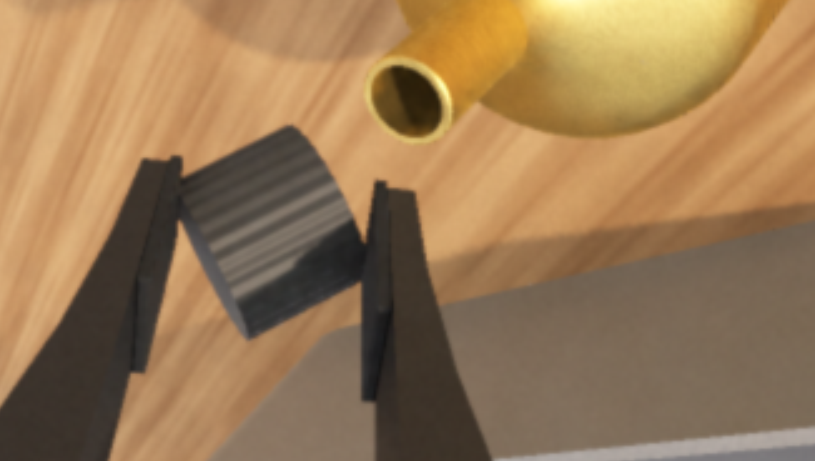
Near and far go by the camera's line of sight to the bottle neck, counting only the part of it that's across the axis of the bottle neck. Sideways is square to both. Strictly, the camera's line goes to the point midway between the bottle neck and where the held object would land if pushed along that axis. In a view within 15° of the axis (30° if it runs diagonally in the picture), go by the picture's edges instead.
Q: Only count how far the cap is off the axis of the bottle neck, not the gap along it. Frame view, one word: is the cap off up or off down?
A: down
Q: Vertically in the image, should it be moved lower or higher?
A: Higher
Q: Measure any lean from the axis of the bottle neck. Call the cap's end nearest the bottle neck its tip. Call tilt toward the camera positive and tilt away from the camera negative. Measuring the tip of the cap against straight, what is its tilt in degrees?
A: +32°
